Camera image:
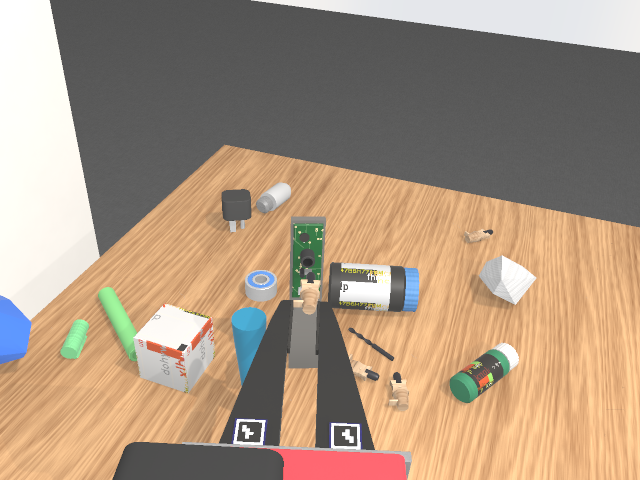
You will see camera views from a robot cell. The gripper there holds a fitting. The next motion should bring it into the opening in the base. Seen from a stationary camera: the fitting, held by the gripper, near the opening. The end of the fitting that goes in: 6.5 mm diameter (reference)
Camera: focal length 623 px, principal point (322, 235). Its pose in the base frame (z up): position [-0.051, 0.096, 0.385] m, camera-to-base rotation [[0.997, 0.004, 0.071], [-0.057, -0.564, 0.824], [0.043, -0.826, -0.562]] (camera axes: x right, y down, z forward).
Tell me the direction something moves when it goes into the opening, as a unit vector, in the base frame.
[-0.01, 1.00, 0.00]
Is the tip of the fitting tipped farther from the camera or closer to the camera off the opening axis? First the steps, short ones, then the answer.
If it were straight, the fitting would be seen about 38° from end-on
It's seen about 41° from end-on
Its tail end leans 41 - 38 = 3° farther from the camera, so its tip points closer to the camera
Answer: Closer
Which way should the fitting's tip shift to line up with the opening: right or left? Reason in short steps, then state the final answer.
Tip at (310, 274), opening at (307, 262)
Gap along the axis ≈ 13.4 mm
Pushed straight in, it lands at (310, 262)
Its miss has a component of 2.2 px right
Scale that way ≈ 1.41 px/mm
Offset = 2.2 / 1.41 = 1.6 mm
Answer: Left
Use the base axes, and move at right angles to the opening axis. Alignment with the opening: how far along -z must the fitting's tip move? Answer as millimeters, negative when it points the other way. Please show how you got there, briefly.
Move right ≈ -1.5 mm, along [1.00, 0.01, 0.09]
Move farther from the camera ≈ -0.3 mm, along [0.09, 0.00, -1.00]
z: -1.5 × 0.09 + -0.3 × -1.0 = 0.2 mm
Answer: -0.2
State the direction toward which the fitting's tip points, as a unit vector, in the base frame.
[0.07, 1.00, 0.06]
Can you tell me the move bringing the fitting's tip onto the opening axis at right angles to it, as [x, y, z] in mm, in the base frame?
[-1.6, 0.0, 0.2]
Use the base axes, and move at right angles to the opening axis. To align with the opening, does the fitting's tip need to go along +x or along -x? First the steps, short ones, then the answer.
Move right ≈ -1.5 mm, along [1.00, 0.01, 0.09]
Move farther from the camera ≈ -0.3 mm, along [0.09, 0.00, -1.00]
x: -1.5 × 1.0 + -0.3 × 0.09 = -1.5 mm
Answer: -x
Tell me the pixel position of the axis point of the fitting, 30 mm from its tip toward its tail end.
(309, 304)
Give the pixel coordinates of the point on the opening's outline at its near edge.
(307, 258)
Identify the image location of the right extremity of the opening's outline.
(312, 262)
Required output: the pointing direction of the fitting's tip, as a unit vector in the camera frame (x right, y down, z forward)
[0.02, -0.61, 0.79]
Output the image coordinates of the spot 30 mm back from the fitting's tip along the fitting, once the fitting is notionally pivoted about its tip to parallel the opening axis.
(313, 302)
